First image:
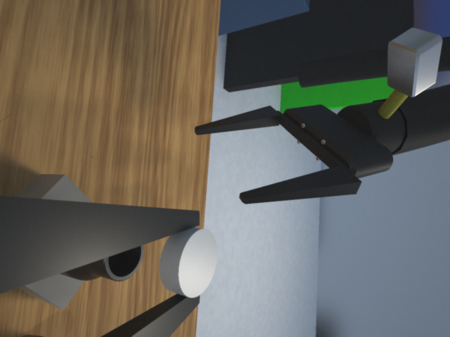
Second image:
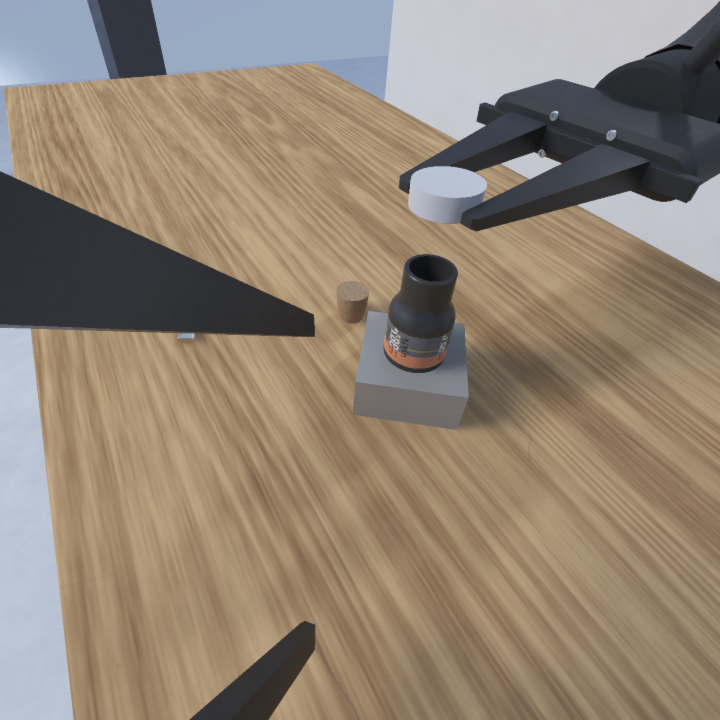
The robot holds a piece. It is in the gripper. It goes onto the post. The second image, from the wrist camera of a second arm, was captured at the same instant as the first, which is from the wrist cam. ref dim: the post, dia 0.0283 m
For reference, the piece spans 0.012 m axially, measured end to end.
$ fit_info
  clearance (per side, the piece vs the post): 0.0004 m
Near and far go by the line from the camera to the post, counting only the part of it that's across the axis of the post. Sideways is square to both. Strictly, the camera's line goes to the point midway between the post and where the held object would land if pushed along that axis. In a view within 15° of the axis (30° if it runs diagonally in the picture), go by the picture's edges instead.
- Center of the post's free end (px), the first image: [125, 255]
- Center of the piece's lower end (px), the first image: [181, 258]
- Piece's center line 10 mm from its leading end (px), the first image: [196, 261]
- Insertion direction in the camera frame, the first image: [-0.86, 0.00, 0.52]
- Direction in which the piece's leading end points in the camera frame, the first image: [-0.86, -0.03, 0.50]
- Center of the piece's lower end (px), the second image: [444, 206]
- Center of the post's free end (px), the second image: [431, 268]
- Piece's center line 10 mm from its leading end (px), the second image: [448, 185]
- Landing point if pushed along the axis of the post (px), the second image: [430, 273]
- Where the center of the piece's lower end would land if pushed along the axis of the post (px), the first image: [131, 248]
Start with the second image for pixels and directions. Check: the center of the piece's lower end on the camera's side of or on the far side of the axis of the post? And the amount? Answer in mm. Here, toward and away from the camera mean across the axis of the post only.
Camera's side, 5.1 mm
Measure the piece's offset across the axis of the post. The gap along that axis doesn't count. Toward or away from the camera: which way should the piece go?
Away from the camera
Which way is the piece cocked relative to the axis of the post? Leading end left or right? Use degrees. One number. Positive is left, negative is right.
-2
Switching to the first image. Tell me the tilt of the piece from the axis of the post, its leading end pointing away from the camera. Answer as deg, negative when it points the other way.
-2
